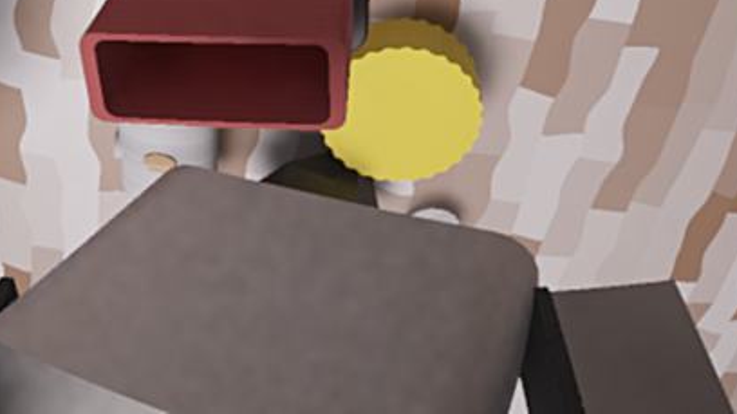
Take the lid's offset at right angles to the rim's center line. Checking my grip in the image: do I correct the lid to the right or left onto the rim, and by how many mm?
Left, 19.3 mm
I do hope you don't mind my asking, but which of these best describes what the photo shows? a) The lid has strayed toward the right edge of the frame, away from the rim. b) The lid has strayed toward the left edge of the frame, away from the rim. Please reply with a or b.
a
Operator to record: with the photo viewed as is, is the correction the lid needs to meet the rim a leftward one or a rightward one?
Leftward
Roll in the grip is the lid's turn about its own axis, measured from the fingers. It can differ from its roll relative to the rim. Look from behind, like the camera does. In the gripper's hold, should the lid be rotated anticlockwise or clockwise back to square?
It should be rotated anticlockwise by 2 degrees.
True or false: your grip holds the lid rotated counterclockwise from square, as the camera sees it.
False
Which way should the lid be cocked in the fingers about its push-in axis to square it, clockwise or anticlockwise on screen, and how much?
anticlockwise, 2°
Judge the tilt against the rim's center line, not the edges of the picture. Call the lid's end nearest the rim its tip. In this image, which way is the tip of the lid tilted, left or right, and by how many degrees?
Right, 19 degrees
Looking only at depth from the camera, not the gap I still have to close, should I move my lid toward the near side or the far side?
Toward the near side.
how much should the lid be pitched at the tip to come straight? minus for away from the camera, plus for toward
+5°
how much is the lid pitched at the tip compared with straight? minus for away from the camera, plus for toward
-5°
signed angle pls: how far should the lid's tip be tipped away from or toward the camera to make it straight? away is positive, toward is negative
-5°
